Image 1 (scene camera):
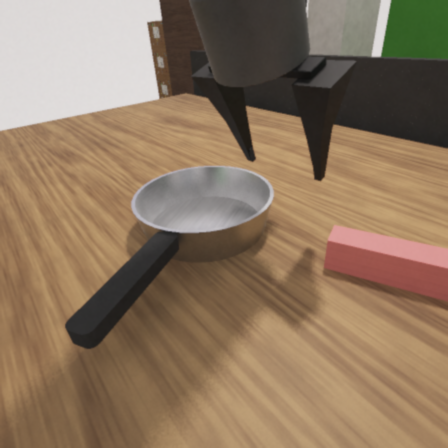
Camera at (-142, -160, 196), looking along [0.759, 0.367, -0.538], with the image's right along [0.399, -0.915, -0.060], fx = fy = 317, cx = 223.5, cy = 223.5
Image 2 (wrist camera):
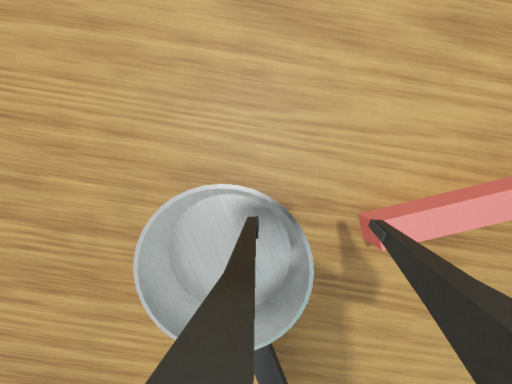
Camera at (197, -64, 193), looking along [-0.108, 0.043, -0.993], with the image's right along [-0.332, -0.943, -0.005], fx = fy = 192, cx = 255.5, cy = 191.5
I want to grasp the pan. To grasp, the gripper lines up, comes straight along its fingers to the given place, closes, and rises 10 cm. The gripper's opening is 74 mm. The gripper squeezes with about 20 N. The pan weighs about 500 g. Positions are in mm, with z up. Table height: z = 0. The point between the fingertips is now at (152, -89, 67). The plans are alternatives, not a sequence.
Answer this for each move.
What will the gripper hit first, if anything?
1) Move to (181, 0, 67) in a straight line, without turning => Nothing
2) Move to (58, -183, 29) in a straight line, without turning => Nothing
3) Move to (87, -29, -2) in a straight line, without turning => The pan
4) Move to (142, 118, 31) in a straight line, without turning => The pan
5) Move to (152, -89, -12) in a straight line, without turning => The pan
